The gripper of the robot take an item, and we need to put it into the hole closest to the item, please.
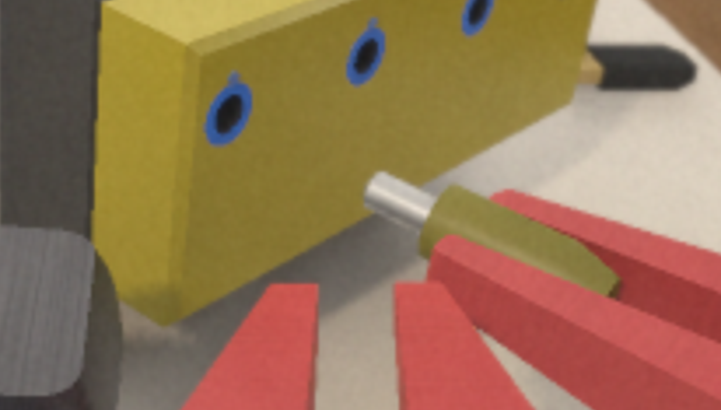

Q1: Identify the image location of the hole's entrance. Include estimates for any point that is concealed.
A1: (228, 114)
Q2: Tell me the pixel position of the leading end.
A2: (369, 187)
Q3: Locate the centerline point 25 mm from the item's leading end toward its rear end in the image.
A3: (530, 265)
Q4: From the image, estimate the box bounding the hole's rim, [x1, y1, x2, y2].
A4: [214, 94, 243, 134]
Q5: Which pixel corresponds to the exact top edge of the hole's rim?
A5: (238, 95)
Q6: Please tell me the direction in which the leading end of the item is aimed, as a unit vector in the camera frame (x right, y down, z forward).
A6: [-0.84, -0.43, 0.34]
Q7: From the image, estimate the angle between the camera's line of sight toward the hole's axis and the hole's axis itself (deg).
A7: 55 deg
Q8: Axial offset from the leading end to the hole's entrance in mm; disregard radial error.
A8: 26.4 mm
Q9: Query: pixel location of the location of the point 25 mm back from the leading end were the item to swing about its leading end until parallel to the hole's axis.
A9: (521, 266)
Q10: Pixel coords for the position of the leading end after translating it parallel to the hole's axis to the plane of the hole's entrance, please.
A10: (228, 114)
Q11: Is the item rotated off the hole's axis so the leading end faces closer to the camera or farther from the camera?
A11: Closer
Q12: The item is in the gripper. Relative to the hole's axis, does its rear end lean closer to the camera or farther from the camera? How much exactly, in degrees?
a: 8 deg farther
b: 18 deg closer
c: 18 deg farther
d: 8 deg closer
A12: a
